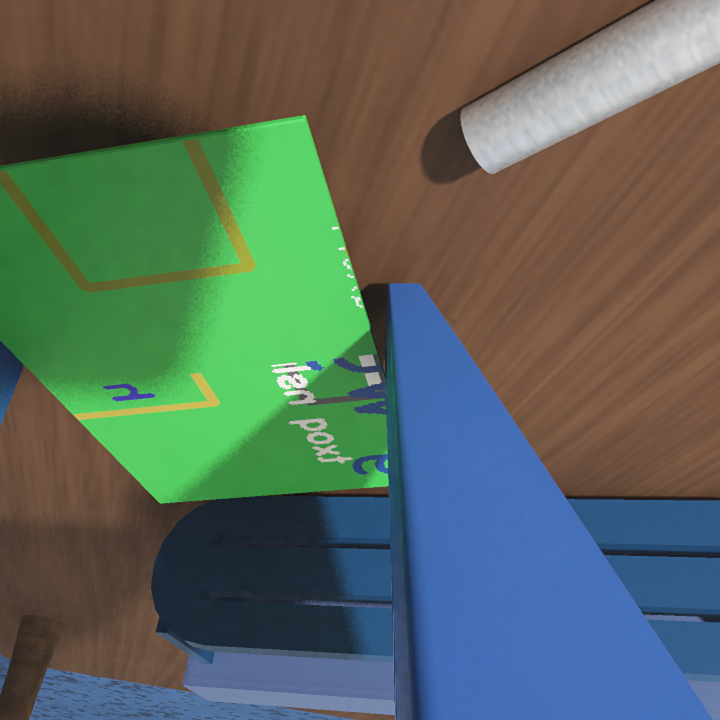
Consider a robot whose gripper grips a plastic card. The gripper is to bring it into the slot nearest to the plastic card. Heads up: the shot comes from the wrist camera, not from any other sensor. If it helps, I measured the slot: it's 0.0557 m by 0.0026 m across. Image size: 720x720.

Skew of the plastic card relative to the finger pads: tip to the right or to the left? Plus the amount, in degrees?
right, 11.5°
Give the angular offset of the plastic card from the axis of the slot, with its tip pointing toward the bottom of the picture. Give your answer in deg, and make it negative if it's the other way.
0.0
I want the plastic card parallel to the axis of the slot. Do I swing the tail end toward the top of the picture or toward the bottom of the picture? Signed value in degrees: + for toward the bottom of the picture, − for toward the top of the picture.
0.0
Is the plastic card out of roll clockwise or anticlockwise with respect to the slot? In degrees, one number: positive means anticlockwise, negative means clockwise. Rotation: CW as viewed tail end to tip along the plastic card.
5.1
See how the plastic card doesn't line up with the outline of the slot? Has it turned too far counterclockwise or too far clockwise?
counterclockwise
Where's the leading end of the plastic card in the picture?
(285, 492)
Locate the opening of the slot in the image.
(325, 542)
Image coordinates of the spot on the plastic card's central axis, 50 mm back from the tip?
(191, 347)
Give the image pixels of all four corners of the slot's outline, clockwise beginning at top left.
(214, 534), (446, 539), (446, 551), (211, 544)
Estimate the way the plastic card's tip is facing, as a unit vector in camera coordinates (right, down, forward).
[0.20, 0.57, 0.79]
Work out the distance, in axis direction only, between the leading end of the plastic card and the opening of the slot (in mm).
26.7 mm
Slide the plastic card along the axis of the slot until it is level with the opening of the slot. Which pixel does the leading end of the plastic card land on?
(317, 542)
